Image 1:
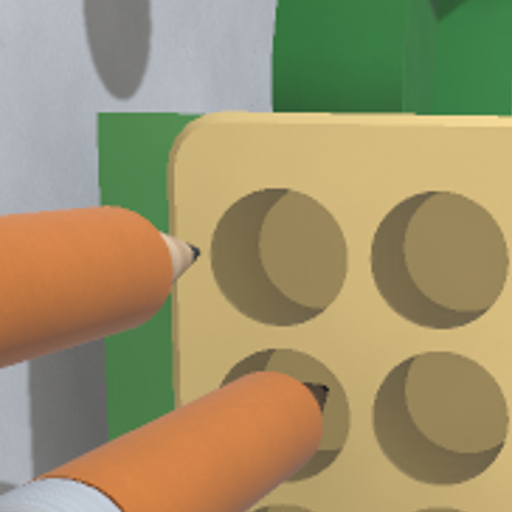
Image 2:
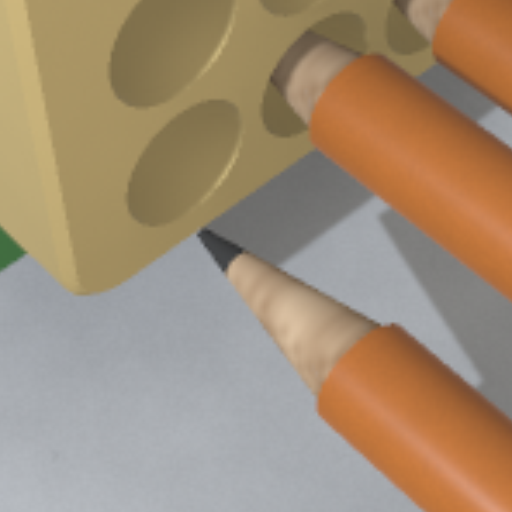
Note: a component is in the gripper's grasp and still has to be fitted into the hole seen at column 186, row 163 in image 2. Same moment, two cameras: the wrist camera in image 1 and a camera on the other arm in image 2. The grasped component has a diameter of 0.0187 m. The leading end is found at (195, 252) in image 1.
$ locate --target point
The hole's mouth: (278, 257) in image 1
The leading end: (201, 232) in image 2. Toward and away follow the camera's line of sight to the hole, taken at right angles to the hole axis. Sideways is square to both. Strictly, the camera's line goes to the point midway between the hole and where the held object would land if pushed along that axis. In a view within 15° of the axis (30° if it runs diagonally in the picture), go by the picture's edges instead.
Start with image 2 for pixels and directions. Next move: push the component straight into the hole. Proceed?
No. Shift the component 6.8 mm up in the image and 11.6 mm towards the camera. Then guide it straight in.
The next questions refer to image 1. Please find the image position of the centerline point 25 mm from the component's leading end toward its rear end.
(141, 262)
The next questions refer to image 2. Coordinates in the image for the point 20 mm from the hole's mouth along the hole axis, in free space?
(271, 235)
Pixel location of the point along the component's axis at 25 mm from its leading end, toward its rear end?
(305, 323)
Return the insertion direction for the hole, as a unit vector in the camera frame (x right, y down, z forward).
[-0.66, -0.57, 0.49]
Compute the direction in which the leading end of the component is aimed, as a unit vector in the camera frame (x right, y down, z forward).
[-0.65, -0.58, 0.49]
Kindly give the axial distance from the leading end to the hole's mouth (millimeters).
3.7
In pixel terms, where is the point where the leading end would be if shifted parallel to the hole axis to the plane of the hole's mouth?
(186, 219)
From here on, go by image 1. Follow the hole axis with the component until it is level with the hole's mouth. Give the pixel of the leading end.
(202, 250)
